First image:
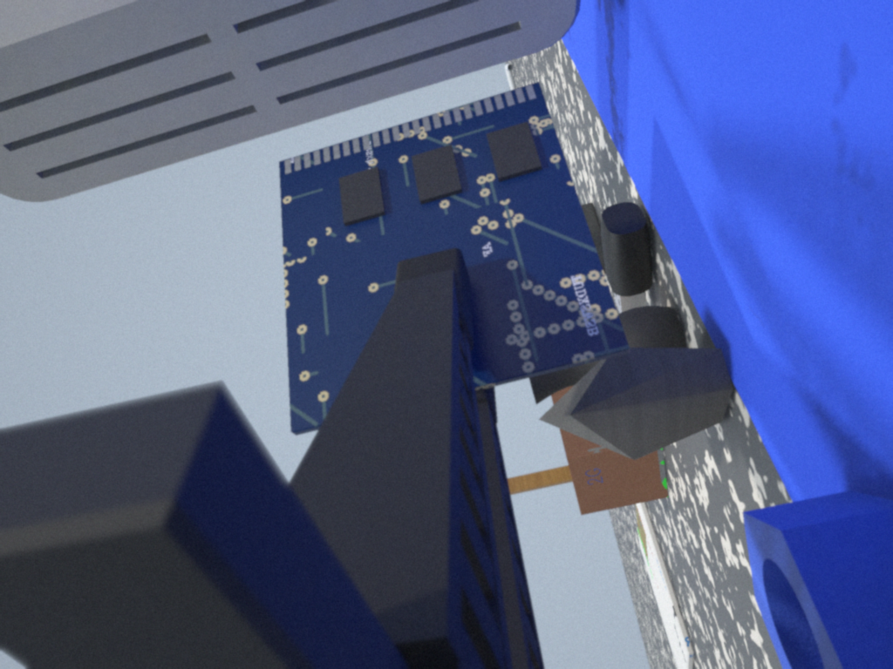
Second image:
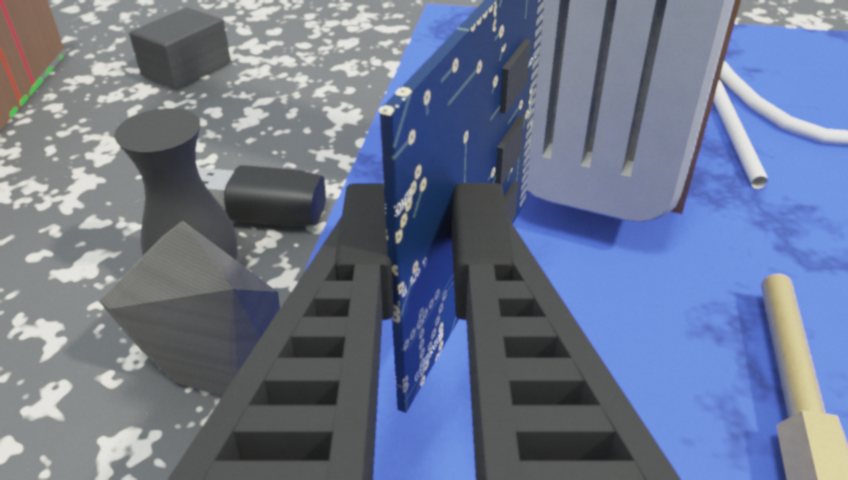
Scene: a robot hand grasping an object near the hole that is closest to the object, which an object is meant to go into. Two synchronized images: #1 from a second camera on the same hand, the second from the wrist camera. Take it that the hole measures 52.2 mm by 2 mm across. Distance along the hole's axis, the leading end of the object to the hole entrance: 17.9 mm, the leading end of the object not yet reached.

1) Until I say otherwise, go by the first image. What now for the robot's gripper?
It's lined up and straight, so push it straight in.
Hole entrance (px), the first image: (396, 64)
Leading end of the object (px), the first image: (406, 125)
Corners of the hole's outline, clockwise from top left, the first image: (277, 97), (518, 21), (519, 29), (281, 104)
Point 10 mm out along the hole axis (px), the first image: (401, 97)
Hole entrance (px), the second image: (559, 47)
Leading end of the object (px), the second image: (532, 87)
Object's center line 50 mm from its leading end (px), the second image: (417, 255)
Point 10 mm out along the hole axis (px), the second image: (544, 69)
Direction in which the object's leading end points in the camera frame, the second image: [0.41, -0.60, 0.69]
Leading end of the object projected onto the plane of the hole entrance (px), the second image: (559, 47)
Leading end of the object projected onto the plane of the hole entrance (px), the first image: (396, 63)

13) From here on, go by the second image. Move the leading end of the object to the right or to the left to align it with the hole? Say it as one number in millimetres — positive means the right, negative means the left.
-0.1
